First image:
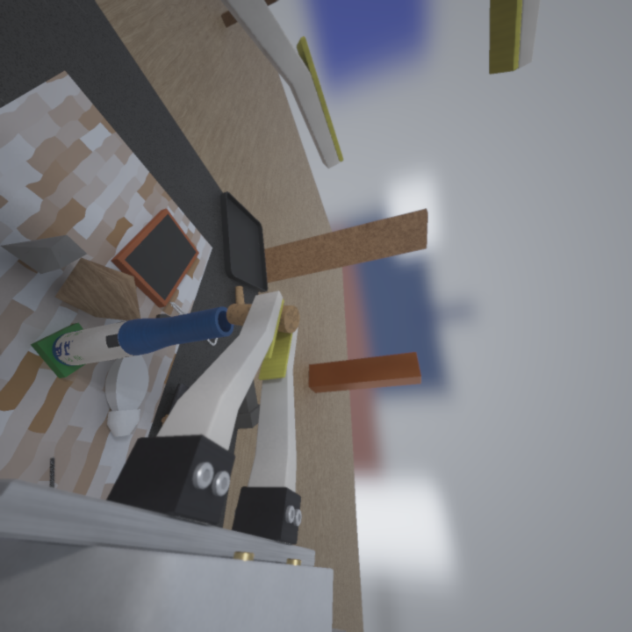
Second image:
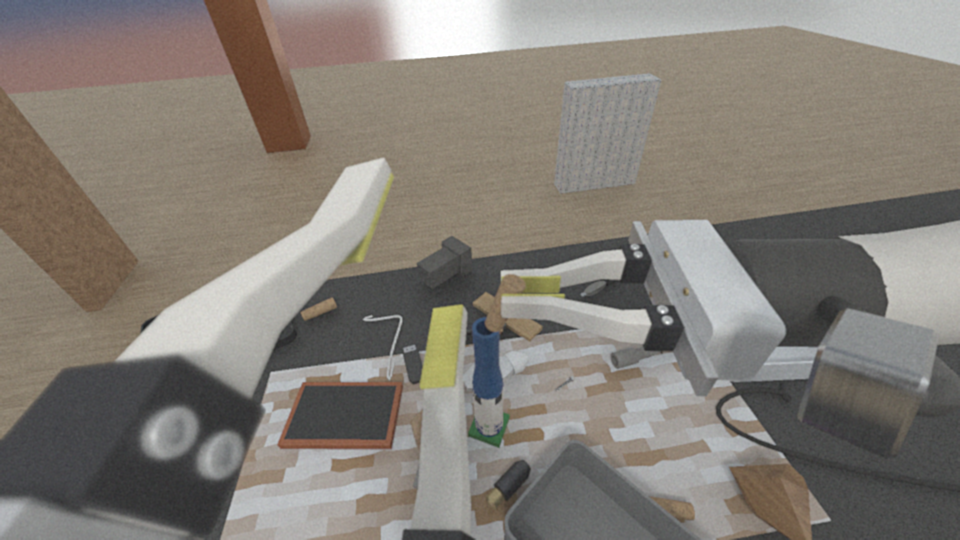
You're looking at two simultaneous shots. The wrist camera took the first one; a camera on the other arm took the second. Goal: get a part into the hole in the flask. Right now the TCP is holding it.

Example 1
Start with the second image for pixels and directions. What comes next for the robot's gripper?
Swing the part's rear end 18° to the left, pivoting on its tip. Shift the part 6 mm to the left and 10 mm further from the camera. Then push it straight in.
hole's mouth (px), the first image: [224, 321]
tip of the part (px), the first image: [234, 314]
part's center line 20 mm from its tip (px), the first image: [259, 316]
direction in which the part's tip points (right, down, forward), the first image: [-0.88, -0.08, 0.47]
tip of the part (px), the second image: [493, 324]
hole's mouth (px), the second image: [485, 327]
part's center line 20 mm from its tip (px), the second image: [502, 305]
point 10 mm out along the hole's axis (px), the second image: [485, 318]
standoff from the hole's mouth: 15 mm
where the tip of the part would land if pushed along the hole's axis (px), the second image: [494, 338]
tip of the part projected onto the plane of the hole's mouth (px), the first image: [213, 318]

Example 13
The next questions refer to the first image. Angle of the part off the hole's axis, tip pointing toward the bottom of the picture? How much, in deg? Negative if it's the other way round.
-12

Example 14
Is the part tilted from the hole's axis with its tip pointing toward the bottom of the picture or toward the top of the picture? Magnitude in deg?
12° up

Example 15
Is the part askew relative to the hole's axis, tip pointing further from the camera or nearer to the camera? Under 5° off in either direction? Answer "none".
further

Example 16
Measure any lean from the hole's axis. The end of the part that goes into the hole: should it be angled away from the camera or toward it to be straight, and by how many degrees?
Toward the camera, 14°

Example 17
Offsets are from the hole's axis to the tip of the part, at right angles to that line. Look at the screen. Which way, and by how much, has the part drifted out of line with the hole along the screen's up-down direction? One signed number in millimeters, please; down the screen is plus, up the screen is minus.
-4 mm

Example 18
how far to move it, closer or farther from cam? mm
farther, 11 mm

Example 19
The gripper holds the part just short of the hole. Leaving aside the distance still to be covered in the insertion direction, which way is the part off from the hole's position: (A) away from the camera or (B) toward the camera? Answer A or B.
B
